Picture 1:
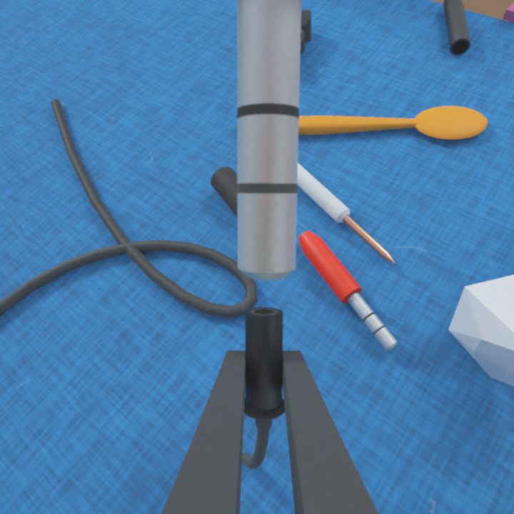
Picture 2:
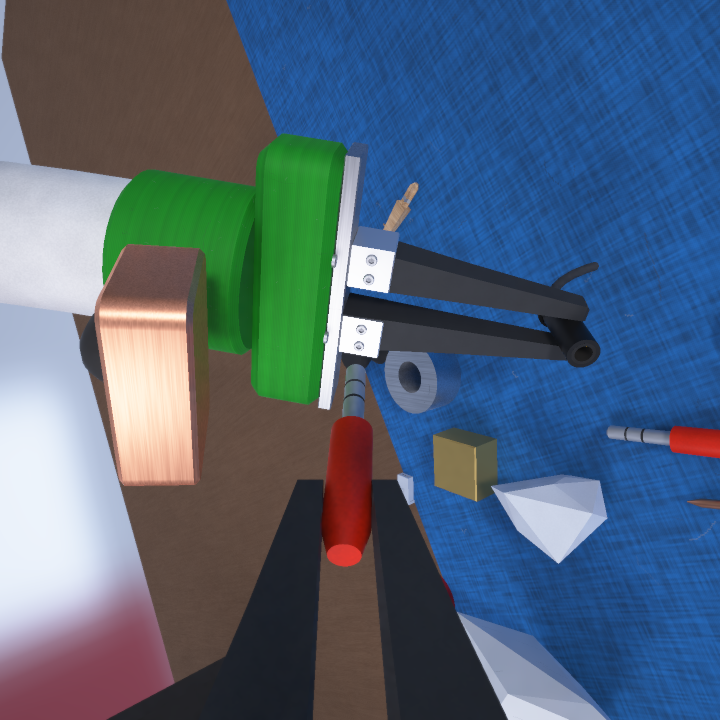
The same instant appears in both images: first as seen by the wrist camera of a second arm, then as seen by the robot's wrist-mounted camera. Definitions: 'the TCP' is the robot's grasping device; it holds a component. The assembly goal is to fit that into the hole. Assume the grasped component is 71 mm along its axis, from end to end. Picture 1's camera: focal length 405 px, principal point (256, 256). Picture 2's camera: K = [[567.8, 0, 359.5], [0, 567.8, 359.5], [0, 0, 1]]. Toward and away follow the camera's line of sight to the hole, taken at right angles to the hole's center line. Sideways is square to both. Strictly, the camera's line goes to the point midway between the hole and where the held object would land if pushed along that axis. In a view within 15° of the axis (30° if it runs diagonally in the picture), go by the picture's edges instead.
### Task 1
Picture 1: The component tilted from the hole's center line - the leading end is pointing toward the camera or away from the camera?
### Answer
Away
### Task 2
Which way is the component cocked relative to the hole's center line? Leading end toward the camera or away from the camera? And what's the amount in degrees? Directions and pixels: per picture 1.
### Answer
Away, 3°
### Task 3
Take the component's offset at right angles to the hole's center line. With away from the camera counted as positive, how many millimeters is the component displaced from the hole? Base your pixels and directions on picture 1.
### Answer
-87 mm
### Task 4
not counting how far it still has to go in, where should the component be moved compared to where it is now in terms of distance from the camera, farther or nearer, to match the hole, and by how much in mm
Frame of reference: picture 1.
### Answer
farther, 87 mm
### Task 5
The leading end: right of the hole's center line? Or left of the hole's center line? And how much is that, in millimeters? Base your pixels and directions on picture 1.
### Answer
0 mm
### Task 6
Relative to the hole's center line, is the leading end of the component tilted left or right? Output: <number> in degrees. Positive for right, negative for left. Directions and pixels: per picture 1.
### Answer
0
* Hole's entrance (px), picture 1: (264, 311)
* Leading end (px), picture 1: (266, 275)
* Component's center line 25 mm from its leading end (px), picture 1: (268, 30)
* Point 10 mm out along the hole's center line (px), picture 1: (264, 281)
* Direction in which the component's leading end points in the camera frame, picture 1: [-0.01, 0.99, 0.17]
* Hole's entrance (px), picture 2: (583, 353)
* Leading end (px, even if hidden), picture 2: (356, 370)
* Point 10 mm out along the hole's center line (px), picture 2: (593, 369)
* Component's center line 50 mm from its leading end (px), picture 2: (348, 485)
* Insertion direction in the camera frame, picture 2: [-0.03, -0.56, 0.83]
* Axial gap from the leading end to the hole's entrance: 26 mm
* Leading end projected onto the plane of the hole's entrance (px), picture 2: (354, 329)
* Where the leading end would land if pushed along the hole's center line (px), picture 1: (265, 494)
